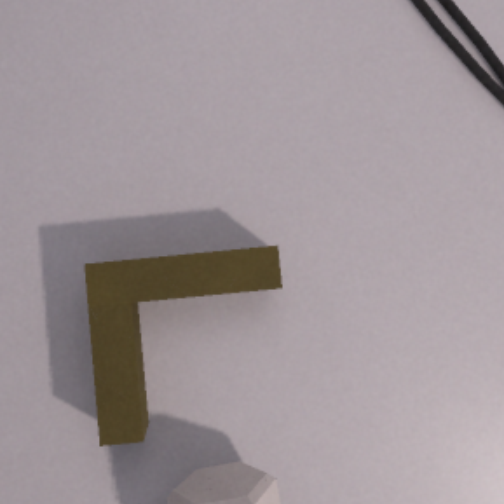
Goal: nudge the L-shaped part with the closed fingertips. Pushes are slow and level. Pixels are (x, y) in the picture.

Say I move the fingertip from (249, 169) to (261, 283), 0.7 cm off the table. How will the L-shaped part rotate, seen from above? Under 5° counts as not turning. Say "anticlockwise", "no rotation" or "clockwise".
clockwise
